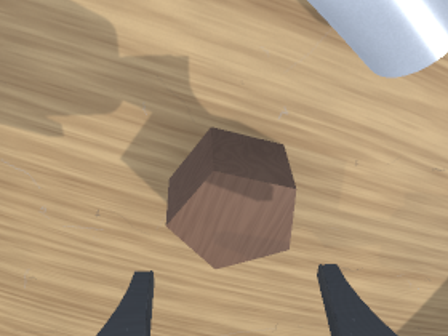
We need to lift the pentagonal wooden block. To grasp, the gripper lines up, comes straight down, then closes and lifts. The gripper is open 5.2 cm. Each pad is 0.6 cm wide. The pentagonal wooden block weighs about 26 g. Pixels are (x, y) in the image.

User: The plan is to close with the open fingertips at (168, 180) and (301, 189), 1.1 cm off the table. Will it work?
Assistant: Yes.
